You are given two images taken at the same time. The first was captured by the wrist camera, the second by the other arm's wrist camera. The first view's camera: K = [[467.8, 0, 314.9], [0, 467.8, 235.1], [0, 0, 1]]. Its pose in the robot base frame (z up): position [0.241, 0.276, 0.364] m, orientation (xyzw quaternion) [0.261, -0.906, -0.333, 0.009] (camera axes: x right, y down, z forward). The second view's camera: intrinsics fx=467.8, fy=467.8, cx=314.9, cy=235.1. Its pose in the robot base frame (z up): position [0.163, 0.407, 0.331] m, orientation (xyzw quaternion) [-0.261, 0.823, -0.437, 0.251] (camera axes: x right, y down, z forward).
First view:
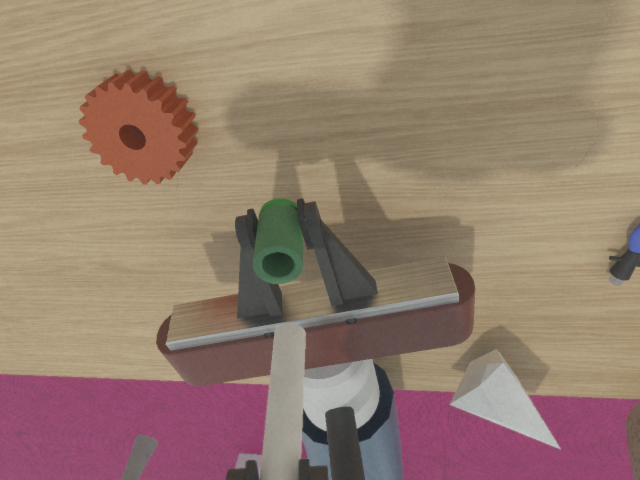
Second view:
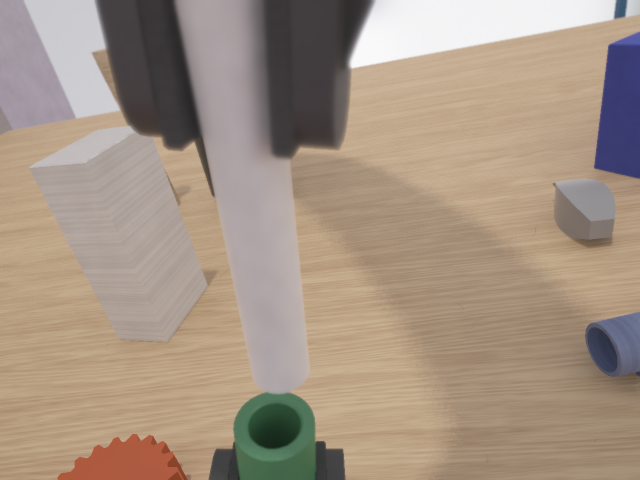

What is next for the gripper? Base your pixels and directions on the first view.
Tilt the held part's rear end 2° right and 4° to the near side, pivoting on its tip. Move the held part 4 mm left and 6 mm to the near side. Then guide it straight in.
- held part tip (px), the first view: (290, 333)
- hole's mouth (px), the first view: (277, 265)
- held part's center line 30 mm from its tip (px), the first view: (283, 435)
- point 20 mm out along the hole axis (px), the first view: (275, 311)
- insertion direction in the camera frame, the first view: [-0.03, -0.60, 0.80]
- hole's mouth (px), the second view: (274, 423)
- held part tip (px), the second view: (280, 369)
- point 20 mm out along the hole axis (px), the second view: (269, 347)
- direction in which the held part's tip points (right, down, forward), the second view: [0.06, 0.82, 0.57]
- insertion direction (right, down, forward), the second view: [0.00, 0.86, 0.51]
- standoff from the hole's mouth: 22 mm
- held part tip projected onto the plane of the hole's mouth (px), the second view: (285, 457)
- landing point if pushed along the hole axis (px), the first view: (291, 280)
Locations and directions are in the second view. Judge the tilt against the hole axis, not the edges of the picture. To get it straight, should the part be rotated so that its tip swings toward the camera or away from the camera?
Toward the camera
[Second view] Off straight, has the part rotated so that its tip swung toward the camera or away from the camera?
Away from the camera
